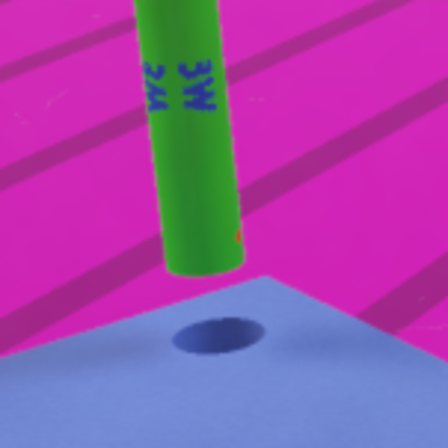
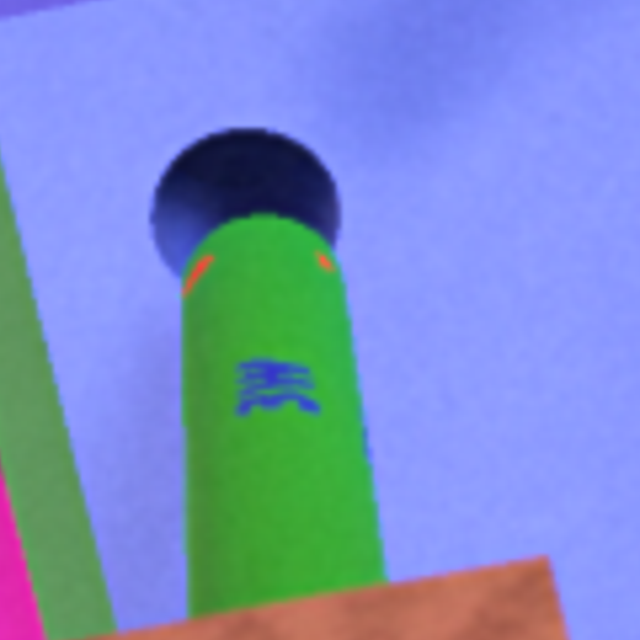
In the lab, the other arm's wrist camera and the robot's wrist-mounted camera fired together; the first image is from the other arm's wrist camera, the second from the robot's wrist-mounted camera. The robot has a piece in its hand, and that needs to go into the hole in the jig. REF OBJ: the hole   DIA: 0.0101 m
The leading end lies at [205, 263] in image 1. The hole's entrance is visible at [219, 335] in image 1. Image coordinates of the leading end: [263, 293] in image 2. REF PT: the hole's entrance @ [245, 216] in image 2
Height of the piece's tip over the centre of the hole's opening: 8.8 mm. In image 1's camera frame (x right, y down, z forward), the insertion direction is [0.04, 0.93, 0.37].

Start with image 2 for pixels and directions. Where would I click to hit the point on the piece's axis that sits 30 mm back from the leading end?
[285, 569]
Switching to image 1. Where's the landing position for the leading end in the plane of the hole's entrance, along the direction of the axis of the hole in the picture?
[214, 338]
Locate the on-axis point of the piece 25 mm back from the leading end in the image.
[179, 34]
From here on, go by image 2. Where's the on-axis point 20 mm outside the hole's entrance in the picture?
[260, 371]
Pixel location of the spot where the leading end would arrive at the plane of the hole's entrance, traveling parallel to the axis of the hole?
[256, 228]
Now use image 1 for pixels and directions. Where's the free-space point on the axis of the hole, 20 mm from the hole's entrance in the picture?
[198, 161]
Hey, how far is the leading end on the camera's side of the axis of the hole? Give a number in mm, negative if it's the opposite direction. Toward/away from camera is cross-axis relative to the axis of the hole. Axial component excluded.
0.7
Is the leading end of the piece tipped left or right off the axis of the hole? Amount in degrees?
0°
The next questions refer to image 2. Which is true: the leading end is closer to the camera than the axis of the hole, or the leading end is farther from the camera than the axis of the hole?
Farther
